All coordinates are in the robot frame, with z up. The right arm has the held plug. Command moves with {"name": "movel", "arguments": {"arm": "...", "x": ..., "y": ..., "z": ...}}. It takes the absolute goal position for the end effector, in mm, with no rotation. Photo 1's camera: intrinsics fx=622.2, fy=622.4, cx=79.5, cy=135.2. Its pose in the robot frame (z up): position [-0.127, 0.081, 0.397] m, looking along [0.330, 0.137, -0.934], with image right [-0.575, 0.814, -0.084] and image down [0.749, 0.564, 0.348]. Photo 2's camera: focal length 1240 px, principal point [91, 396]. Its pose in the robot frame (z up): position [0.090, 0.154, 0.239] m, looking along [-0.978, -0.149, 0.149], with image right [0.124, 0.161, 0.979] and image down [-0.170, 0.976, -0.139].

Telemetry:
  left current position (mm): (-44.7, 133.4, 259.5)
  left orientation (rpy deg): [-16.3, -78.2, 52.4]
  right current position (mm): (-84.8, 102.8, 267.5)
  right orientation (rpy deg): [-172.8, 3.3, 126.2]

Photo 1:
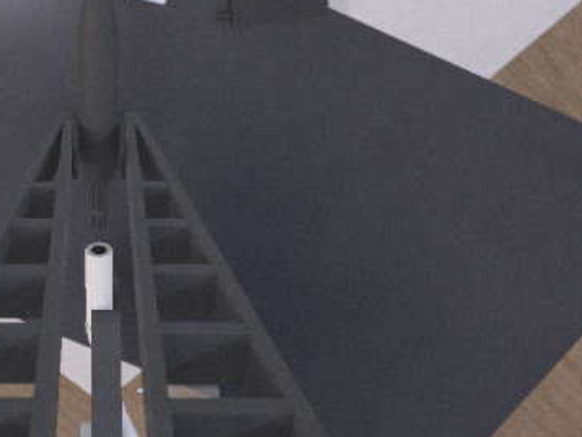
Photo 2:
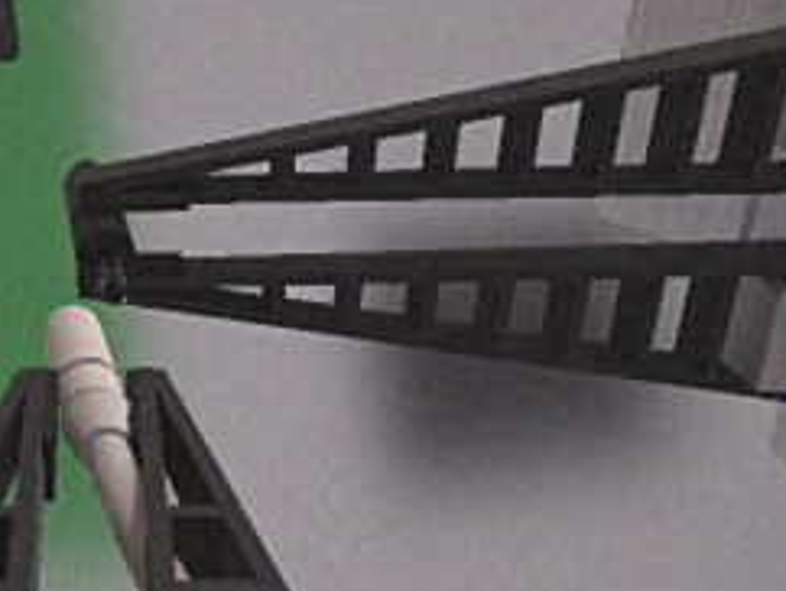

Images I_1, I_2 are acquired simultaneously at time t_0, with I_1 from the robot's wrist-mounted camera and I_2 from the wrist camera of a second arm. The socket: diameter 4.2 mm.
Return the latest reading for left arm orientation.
[-16.3, -78.2, 52.4]
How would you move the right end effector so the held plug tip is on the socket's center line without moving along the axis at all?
{"name": "movel", "arguments": {"arm": "right", "x": -84.8, "y": 102.0, "z": 260.5}}
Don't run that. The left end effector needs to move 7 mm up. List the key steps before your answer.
Now at (-44.7, 133.4, 259.5)
Move by (0.0, 0.0, 7.0)
x: -44.7 + 0.0 = -44.7
y: 133.4 + 0.0 = 133.4
z: 259.5 + 7.0 = 266.5
Answer: {"name": "movel", "arguments": {"arm": "left", "x": -44.7, "y": 133.4, "z": 266.5}}
